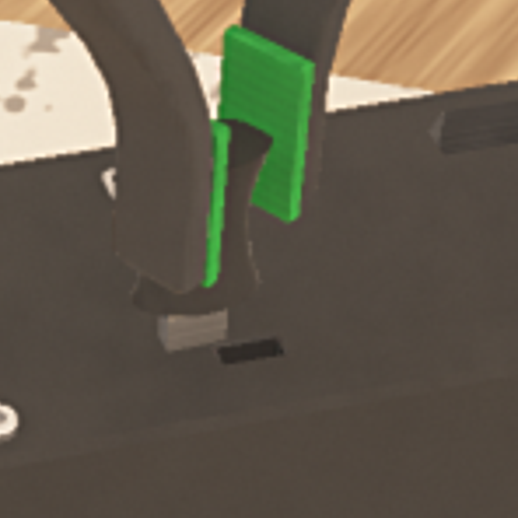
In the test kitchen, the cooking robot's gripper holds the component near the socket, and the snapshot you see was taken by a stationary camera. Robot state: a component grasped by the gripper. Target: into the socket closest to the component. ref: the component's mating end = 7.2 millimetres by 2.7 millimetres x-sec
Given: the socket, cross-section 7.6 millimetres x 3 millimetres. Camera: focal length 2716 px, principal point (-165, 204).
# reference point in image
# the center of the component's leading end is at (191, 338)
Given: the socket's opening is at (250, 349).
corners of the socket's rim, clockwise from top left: (214, 346), (276, 335), (285, 352), (223, 362)
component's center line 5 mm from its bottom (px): (194, 307)
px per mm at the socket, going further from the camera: 5.7
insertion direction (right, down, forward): [0.03, 0.78, 0.63]
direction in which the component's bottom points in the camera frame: [0.03, 0.76, 0.65]
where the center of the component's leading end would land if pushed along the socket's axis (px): (190, 365)
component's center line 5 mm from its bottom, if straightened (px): (194, 306)
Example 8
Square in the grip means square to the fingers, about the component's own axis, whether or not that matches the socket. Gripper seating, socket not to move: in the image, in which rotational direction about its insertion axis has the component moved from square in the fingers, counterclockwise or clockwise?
Clockwise
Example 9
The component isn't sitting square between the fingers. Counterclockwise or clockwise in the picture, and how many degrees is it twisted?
Clockwise, 31°
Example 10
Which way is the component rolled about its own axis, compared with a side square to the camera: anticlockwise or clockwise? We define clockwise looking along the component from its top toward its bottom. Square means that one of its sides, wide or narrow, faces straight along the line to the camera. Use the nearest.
anticlockwise
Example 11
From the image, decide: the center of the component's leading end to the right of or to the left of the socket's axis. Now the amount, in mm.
6.8 mm left
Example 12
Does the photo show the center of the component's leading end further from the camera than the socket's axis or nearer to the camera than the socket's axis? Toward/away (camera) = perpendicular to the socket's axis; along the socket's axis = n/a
nearer
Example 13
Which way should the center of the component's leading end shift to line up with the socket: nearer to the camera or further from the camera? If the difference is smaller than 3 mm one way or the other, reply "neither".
further
